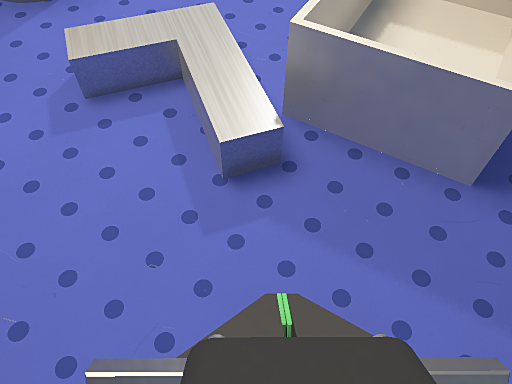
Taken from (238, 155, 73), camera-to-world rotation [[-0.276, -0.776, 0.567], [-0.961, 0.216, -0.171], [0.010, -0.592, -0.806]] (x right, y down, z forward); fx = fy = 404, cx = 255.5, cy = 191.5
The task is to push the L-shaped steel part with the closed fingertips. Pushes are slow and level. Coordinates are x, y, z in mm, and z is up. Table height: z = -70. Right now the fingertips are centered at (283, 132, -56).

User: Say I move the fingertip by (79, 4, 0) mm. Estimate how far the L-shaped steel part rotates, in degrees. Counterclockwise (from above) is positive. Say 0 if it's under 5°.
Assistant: 0

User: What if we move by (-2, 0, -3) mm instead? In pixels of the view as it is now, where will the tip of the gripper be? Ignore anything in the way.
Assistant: (283, 312)
